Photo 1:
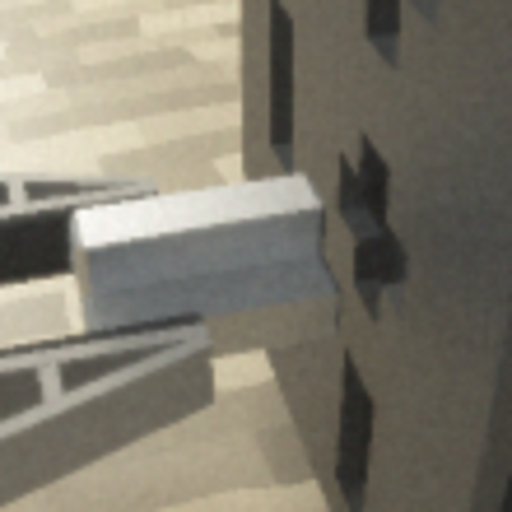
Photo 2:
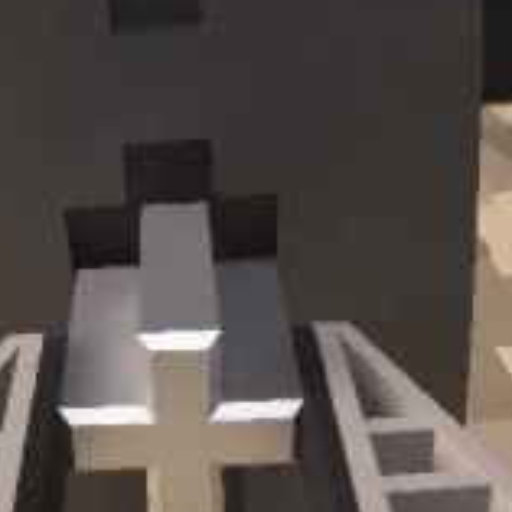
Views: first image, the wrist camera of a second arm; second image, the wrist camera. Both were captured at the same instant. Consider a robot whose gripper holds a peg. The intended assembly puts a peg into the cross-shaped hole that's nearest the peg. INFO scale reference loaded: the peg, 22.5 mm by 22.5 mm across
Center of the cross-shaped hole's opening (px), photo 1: (370, 231)
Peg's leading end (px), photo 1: (317, 258)
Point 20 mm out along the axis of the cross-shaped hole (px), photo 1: (222, 255)
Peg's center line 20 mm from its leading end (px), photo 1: (168, 283)
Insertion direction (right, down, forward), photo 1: [0.98, -0.18, 0.12]
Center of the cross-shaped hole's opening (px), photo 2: (174, 240)
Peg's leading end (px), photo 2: (177, 288)
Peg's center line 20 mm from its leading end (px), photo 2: (180, 378)
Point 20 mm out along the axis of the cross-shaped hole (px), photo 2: (177, 318)
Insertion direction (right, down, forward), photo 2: [-0.03, -0.44, 0.90]
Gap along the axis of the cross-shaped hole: 7.3 mm
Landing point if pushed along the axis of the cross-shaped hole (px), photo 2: (176, 261)
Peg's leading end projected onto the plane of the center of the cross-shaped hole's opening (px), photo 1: (368, 249)
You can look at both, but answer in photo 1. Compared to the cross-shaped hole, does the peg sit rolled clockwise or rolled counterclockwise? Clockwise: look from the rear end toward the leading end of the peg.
Clockwise
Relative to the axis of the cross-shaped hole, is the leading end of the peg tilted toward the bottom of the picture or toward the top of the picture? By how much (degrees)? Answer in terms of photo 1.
0 degrees
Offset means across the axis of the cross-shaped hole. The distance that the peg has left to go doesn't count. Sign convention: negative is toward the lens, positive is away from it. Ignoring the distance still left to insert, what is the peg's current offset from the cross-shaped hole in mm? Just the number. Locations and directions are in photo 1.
1.8
